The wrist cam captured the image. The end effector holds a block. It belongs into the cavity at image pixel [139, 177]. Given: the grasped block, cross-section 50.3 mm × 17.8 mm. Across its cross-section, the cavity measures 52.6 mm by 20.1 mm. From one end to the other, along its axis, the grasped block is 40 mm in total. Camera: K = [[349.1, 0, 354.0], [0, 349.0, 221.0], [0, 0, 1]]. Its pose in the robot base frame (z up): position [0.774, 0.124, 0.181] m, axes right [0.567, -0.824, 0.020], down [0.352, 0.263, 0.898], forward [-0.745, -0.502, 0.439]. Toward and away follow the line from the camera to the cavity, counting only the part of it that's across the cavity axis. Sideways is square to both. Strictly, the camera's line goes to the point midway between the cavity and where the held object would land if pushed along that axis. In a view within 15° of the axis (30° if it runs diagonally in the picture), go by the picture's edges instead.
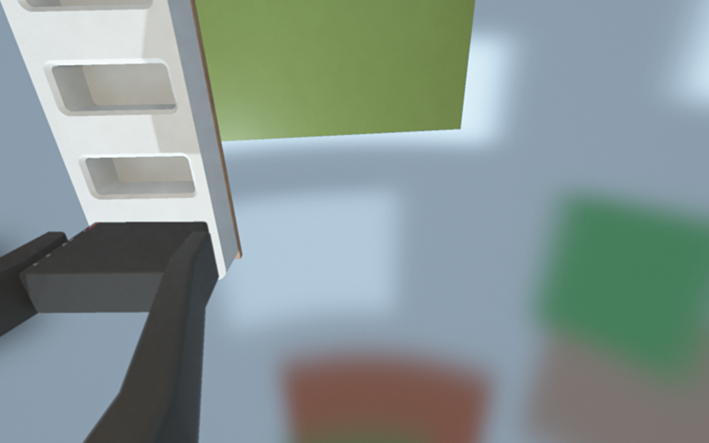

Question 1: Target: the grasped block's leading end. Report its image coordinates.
(155, 238)
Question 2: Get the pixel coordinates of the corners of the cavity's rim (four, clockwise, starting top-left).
(80, 158), (185, 156), (194, 194), (94, 196)
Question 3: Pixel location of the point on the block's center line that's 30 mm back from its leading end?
(116, 277)
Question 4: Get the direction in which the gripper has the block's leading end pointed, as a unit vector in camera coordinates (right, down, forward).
[-0.01, -0.44, 0.90]
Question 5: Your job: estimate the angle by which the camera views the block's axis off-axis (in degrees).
40°
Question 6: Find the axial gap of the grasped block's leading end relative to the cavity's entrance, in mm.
31.5 mm
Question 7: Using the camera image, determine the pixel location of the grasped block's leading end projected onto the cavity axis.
(98, 200)
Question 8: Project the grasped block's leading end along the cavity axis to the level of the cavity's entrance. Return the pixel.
(185, 210)
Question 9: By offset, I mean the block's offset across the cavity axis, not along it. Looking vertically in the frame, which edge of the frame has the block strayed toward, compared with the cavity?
The bottom edge
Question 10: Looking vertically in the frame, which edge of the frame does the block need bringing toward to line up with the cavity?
The top edge
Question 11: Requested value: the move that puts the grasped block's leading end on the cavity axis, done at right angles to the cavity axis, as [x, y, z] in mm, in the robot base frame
[-10.9, 16.0, -19.0]
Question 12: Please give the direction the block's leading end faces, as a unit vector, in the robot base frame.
[-0.83, -0.56, -0.01]
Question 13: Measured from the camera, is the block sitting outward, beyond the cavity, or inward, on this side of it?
Inward
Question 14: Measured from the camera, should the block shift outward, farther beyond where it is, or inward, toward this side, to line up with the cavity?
Outward
